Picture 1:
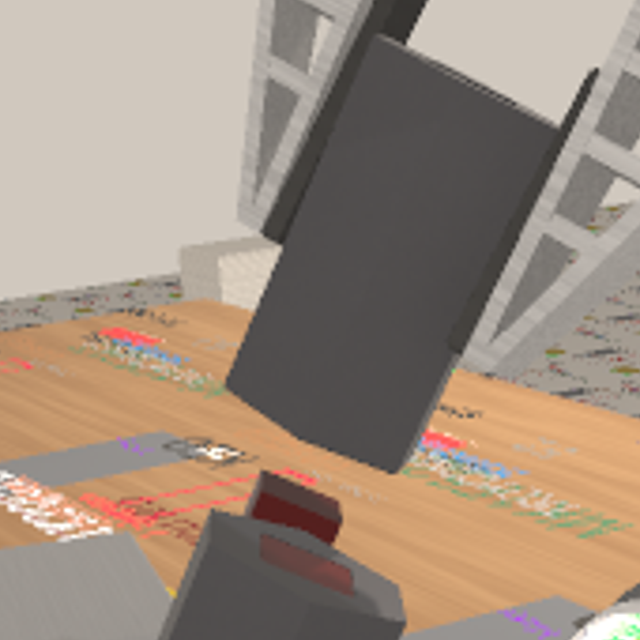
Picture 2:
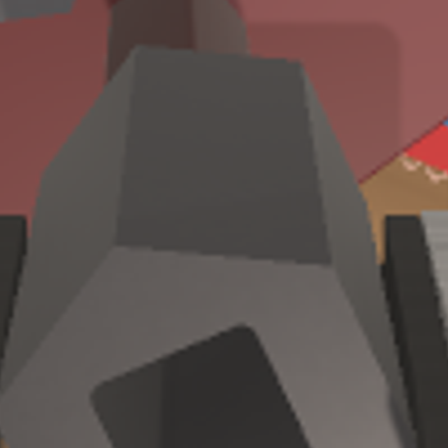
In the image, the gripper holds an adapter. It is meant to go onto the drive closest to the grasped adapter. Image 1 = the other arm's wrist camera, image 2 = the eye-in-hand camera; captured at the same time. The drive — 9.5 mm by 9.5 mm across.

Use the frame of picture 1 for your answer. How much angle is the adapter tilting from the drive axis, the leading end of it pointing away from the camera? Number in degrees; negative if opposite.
0
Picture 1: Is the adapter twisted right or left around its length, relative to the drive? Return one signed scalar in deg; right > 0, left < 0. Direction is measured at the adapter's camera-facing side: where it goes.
-13
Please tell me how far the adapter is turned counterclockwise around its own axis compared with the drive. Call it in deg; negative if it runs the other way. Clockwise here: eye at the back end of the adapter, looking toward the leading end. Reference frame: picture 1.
-13
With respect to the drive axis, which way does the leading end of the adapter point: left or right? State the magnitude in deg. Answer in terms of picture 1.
1 deg left
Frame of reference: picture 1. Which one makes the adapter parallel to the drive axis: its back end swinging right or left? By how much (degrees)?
1 deg left
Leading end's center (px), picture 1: (319, 424)
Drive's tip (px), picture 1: (301, 495)
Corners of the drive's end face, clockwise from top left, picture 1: (261, 468), (339, 500), (343, 524), (261, 490)
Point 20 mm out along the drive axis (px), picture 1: (375, 323)
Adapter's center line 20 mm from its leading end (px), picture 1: (398, 249)
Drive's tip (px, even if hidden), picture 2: (183, 151)
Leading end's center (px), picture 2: (204, 186)
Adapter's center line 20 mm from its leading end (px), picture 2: (204, 299)
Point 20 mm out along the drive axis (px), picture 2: (187, 251)
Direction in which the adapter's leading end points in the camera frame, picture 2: [0.00, -0.18, 0.98]
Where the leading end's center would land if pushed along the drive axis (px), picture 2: (202, 151)
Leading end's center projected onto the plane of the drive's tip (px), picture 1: (291, 489)
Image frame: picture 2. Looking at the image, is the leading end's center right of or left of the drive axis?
Right
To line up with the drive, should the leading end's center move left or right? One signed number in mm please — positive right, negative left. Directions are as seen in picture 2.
-1.4
